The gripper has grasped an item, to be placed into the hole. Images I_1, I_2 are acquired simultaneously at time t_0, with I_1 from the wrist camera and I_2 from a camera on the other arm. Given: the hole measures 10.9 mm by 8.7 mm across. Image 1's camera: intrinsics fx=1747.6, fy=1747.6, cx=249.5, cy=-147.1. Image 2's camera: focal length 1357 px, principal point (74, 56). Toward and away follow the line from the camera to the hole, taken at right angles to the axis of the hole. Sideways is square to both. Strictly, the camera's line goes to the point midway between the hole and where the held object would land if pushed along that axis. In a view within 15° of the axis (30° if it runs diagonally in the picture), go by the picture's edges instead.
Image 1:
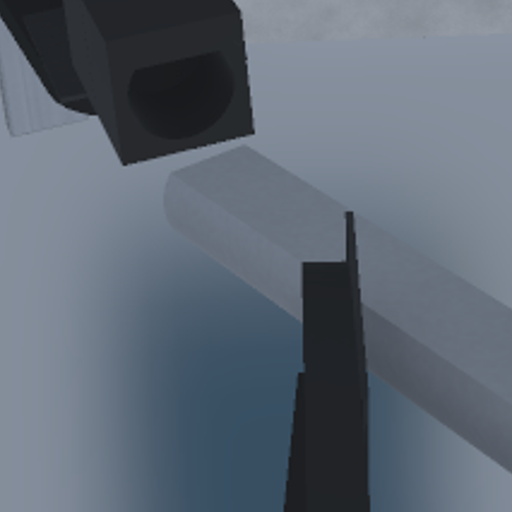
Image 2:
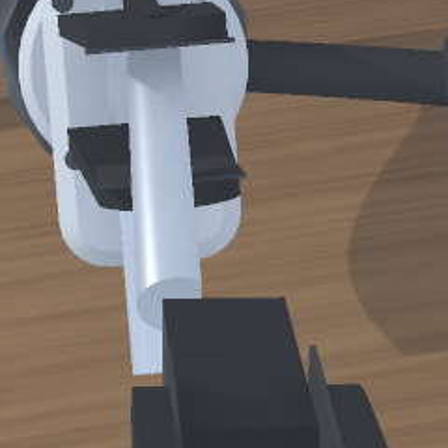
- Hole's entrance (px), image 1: (181, 89)
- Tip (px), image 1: (209, 186)
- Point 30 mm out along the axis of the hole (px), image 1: (277, 246)
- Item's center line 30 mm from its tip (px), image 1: (423, 329)
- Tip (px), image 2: (178, 305)
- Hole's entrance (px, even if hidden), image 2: (222, 350)
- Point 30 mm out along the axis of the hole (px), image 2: (201, 228)
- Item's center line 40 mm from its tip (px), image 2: (163, 93)
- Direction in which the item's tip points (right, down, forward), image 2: [0.00, 0.63, -0.78]
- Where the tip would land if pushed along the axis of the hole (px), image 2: (184, 358)
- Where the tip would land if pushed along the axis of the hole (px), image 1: (177, 129)
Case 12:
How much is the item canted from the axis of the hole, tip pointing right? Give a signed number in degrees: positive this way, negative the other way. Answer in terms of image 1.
-17
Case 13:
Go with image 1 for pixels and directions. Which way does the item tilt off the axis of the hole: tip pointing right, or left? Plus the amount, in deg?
Left, 17 degrees
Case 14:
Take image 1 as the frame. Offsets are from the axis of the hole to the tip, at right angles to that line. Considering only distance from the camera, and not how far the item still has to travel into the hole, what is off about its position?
It is too far from the camera
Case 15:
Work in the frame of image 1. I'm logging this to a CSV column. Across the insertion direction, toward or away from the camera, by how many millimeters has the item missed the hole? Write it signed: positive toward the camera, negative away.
-3.7
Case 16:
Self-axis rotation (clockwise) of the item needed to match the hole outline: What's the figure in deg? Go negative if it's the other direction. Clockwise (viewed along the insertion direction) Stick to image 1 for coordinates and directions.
-4
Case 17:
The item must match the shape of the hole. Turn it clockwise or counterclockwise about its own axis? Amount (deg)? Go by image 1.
Counterclockwise, 4 degrees
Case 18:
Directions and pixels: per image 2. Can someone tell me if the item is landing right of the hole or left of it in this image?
It's landing left of it.
